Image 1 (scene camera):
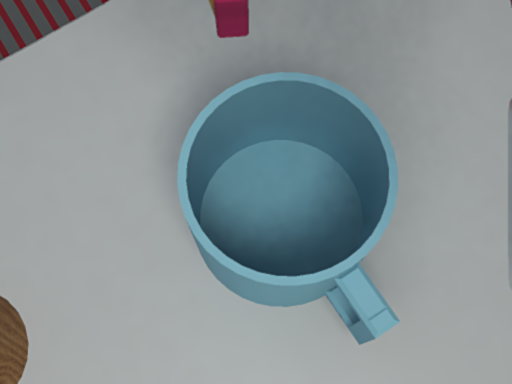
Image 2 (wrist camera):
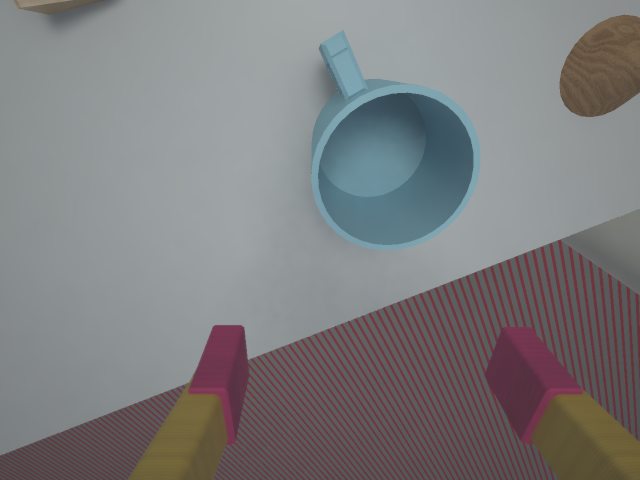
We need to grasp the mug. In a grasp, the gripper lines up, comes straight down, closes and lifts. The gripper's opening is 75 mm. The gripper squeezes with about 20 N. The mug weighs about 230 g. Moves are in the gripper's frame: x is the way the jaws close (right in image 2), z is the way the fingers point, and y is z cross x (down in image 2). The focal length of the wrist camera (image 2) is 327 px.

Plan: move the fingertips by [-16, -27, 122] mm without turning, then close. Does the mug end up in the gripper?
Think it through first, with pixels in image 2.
Open fingertips: [253, 160] and [379, 162]
Their height above the table: 52 mm
Way in: clear.
The fingers overlap it by 31 mm from their tips.
Width at the pads: 4 mm
Once gripped, the pads press on it about 5° from head-on.
Weight: about 230 g
Center of mass: [375, 147], 39 mm horizontally from the middle of where it's gripped
The pads can hold that.
Answer: Yes.

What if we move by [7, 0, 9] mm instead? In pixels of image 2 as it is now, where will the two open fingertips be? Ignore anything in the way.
[272, 329] and [497, 331]

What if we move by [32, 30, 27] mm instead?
[341, 353] and [516, 354]
